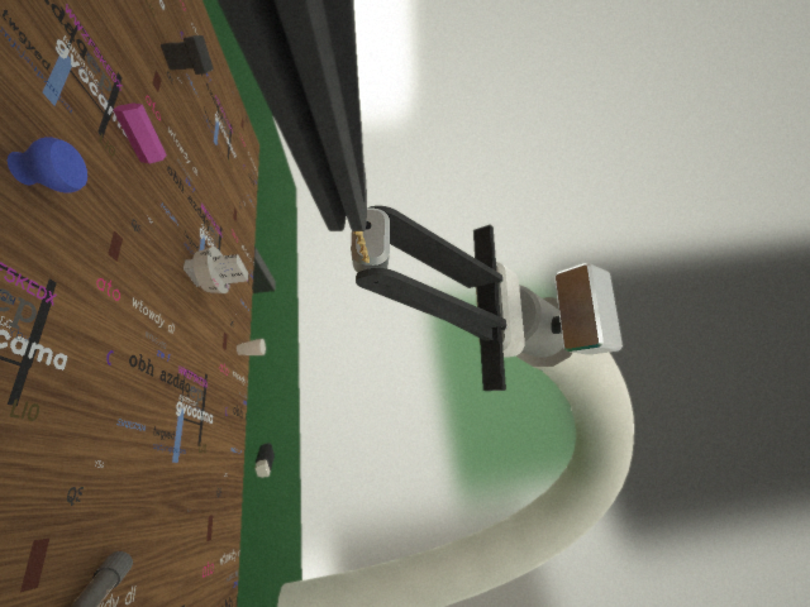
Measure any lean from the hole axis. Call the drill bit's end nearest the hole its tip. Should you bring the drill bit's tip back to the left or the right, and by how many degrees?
The left, 5°
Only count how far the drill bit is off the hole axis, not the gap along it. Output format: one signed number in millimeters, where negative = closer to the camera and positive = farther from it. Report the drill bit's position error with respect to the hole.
-17
